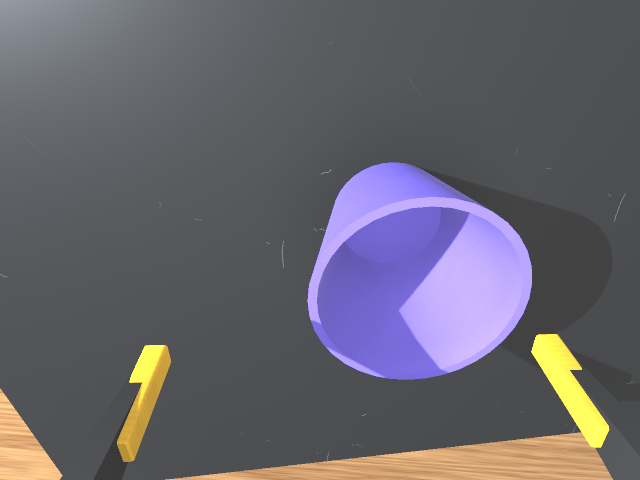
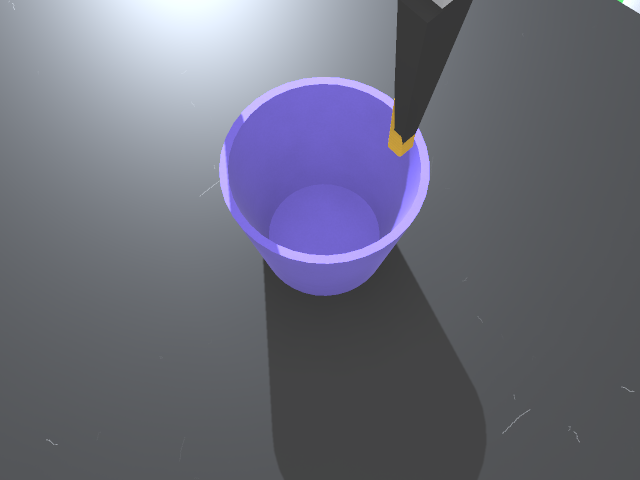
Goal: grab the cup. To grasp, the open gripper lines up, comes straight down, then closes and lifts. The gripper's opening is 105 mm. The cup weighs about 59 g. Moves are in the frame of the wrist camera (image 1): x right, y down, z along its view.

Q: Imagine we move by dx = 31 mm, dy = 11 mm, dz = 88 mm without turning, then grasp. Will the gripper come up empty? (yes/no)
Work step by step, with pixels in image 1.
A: Open fingertips: (295, 329) and (508, 323)
Their height above the table: 38 mm
Way in: clear.
The fingers overlap it by 33 mm from their tips.
They only catch its edge, so the first finger pushes it aside.
Answer: yes
